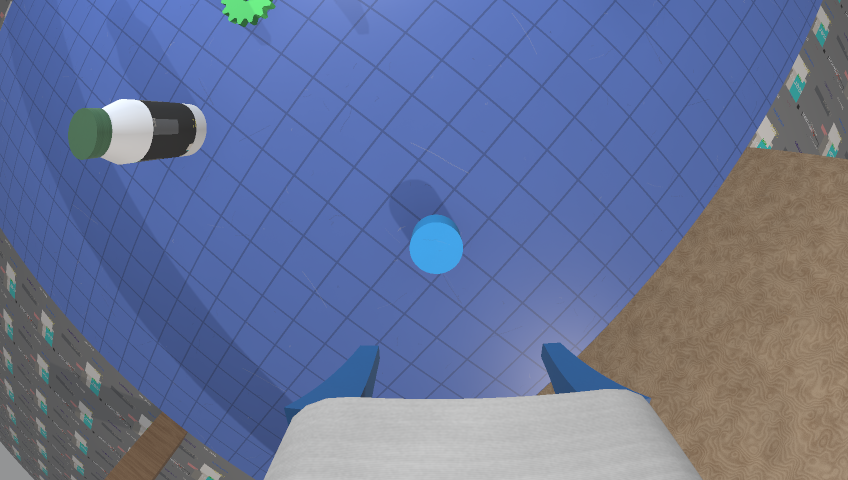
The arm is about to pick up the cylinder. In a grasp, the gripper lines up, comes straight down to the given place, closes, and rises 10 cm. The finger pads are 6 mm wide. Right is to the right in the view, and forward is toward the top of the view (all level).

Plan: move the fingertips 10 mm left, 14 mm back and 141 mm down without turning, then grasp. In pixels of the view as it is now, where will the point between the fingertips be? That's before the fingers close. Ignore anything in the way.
(433, 267)

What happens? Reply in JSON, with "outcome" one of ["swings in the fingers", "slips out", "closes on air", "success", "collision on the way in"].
{"outcome": "slips out"}

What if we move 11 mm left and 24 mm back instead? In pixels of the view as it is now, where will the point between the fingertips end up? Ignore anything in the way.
(430, 404)

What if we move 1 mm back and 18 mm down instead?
(458, 332)
